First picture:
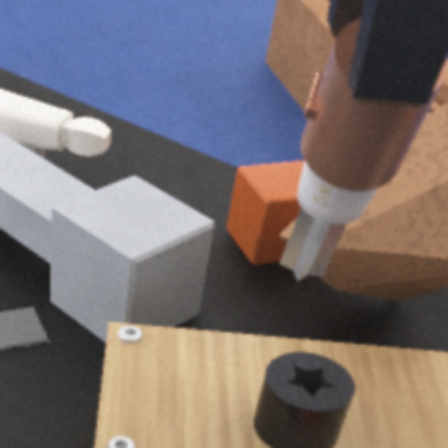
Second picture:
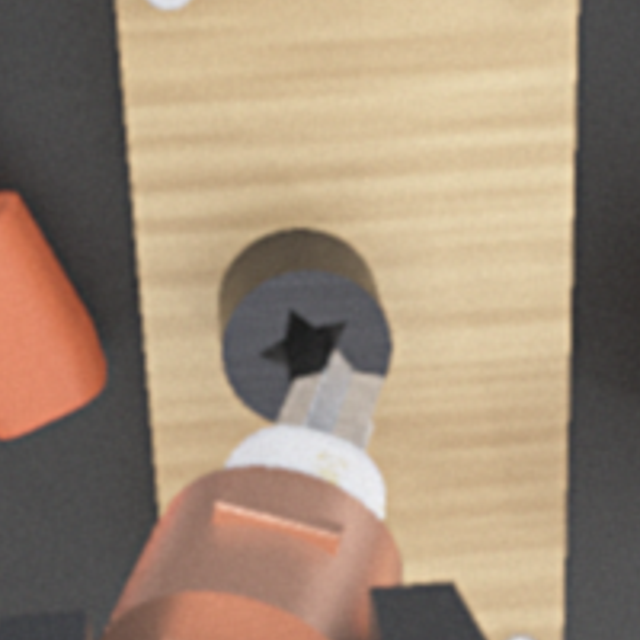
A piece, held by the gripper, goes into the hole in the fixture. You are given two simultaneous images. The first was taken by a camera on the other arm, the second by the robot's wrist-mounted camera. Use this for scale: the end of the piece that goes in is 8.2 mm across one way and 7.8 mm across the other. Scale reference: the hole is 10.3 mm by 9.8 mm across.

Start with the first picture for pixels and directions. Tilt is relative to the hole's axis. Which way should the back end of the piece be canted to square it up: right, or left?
It should be canted left.

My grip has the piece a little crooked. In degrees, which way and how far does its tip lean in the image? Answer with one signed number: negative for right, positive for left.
6°

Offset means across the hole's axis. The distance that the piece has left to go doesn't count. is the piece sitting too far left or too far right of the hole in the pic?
too far left

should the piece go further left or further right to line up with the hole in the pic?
further right

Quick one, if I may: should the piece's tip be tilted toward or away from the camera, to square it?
Toward

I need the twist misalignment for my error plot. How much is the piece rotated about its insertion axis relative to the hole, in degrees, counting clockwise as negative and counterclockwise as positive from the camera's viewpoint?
-13°
